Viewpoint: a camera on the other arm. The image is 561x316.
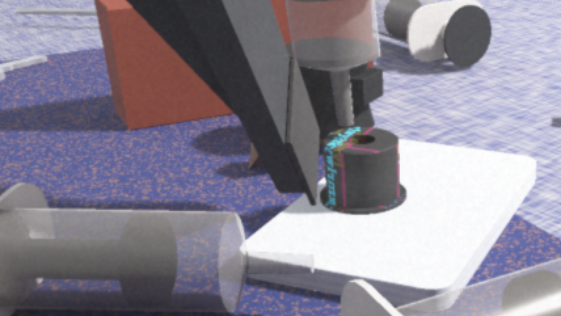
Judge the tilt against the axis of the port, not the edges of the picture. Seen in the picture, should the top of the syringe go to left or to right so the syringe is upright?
right

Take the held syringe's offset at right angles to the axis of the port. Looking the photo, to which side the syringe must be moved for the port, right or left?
Right

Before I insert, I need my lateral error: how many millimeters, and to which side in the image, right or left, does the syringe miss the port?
4.0 mm, left

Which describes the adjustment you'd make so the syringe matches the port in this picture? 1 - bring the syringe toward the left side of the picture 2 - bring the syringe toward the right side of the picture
2

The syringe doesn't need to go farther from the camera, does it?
No, it doesn't.

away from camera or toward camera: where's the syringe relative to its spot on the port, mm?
away from camera, 2.4 mm

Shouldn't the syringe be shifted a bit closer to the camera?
Yes

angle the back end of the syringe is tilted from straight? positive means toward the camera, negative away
-4°
